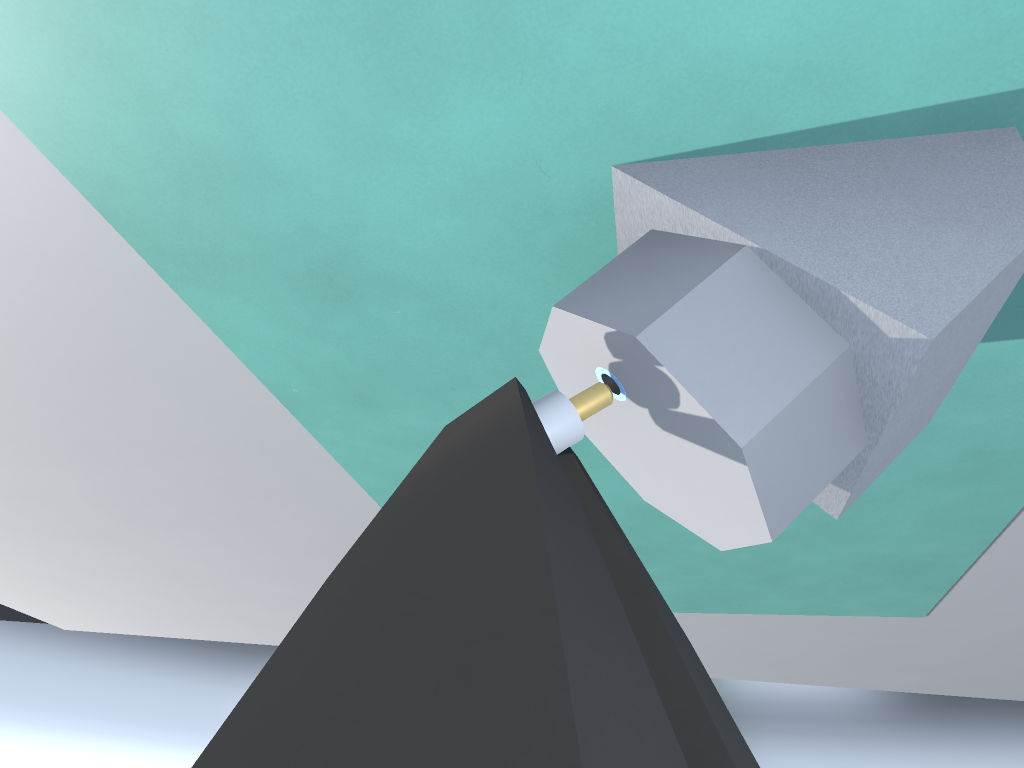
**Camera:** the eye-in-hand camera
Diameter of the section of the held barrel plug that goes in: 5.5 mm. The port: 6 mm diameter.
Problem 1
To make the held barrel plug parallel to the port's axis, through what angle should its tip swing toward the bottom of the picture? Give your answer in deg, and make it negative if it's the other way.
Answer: -9.1

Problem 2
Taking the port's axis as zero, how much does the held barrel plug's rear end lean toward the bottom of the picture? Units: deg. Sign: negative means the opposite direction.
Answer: -9.1

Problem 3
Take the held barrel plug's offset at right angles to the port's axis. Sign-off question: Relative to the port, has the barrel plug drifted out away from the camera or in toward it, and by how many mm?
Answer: In toward the camera, 2.4 mm

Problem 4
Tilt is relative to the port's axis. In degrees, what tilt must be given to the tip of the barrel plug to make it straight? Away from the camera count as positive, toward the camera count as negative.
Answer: -5.8°

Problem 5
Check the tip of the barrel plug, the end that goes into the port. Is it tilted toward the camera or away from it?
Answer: Away from it
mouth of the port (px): x=610, y=384
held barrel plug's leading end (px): x=607, y=391
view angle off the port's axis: 68.8°
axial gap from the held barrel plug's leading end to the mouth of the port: 2.6 mm
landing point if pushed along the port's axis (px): x=616, y=384
